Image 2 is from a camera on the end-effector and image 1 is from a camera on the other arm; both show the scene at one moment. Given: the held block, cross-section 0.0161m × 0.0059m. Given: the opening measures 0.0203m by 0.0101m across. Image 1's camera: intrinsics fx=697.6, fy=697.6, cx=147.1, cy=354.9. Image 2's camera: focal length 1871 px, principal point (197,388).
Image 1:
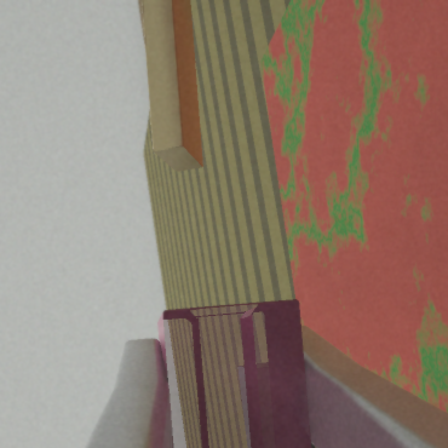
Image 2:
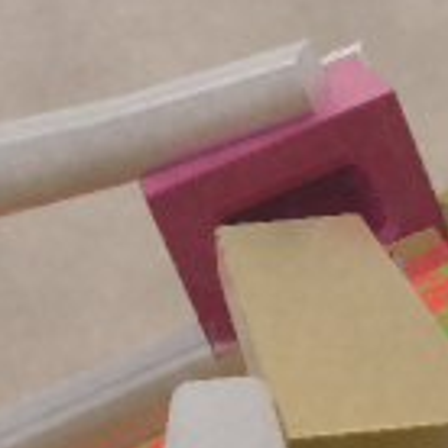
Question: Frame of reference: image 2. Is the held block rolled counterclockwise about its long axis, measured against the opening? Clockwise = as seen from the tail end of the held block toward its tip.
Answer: no

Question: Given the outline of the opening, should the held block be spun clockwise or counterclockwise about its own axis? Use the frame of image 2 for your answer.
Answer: counterclockwise

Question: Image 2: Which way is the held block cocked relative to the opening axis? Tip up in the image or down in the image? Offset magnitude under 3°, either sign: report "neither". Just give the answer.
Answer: neither

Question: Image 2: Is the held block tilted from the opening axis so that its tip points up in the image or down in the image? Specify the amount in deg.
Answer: 0°

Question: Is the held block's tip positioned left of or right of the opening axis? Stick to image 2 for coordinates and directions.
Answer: left

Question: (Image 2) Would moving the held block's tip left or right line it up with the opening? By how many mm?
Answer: right, 4.9 mm

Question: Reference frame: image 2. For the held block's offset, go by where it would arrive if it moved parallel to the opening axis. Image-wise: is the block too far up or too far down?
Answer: Too far up

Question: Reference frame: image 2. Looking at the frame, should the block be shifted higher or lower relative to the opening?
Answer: Lower
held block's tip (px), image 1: (179,160)
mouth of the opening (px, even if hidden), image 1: (219,311)
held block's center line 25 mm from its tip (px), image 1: (169,29)
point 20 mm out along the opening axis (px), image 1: (210,209)
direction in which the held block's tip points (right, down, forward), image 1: [0.08, 1.00, 0.00]
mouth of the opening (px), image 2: (304,228)
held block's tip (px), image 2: (289,246)
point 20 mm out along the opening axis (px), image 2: (323,262)
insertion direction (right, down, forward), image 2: [-0.06, -0.28, 0.96]
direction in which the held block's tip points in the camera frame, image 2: [-0.06, -0.29, 0.96]
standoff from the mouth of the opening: 29.2 mm
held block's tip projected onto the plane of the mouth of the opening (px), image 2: (265,197)
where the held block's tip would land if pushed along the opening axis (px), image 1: (192,312)

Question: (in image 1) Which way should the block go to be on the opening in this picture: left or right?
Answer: right
